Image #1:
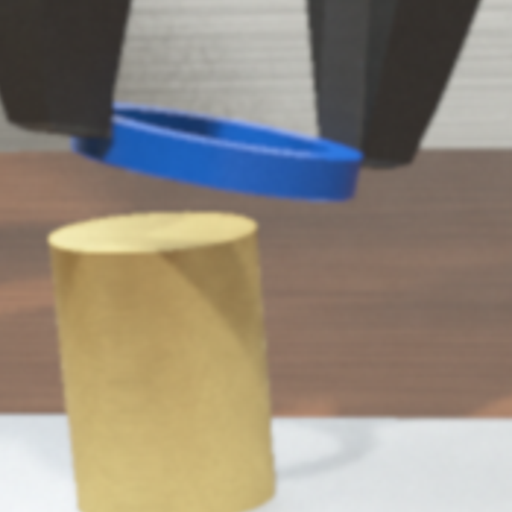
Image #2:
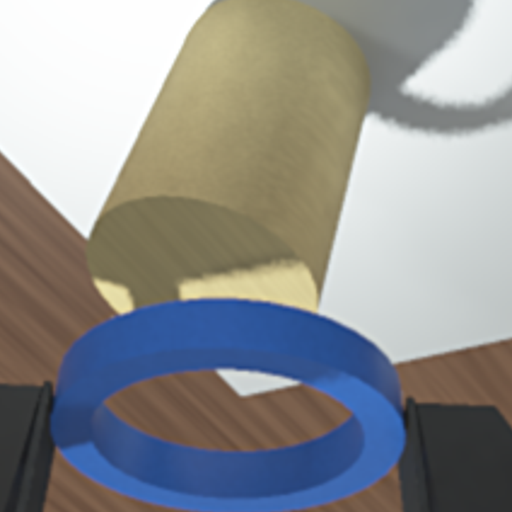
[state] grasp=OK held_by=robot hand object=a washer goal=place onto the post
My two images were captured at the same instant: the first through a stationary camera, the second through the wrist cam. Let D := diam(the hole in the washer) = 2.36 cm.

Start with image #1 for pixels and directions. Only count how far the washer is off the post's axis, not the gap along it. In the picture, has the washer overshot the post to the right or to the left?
It has overshot to the right.
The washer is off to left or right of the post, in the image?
Right
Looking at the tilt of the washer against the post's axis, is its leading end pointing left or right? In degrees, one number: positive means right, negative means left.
-14
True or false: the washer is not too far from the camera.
True
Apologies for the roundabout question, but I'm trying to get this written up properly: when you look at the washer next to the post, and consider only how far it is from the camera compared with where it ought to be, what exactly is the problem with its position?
It's too close to the camera
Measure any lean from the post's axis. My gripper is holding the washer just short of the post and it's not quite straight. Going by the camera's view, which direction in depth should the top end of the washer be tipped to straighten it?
Toward the camera
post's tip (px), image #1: (153, 231)
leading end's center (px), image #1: (214, 172)
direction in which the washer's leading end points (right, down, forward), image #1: [-0.19, 0.96, 0.18]
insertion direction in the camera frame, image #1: [0.03, 0.96, 0.28]
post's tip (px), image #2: (199, 282)
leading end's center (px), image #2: (228, 390)
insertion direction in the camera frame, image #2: [0.26, -0.61, 0.75]
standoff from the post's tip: 6.4 mm
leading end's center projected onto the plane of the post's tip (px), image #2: (246, 332)
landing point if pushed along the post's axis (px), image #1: (218, 231)
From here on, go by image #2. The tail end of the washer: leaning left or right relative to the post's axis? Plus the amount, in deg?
right, 14°
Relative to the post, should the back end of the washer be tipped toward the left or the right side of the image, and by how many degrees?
Toward the left side, 14 degrees
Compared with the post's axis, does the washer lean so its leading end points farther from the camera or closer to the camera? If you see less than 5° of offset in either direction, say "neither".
neither
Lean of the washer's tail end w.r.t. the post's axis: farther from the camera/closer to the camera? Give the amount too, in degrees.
farther, 2°
